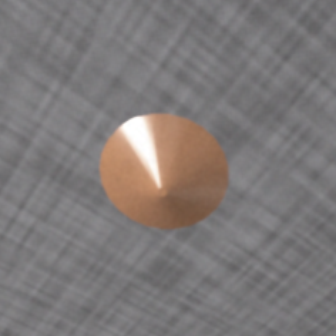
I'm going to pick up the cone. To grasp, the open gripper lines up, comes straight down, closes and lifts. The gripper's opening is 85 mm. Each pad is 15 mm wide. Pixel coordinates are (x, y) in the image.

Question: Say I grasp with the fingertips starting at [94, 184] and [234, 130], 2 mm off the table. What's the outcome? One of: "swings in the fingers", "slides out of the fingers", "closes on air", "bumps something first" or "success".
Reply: slides out of the fingers
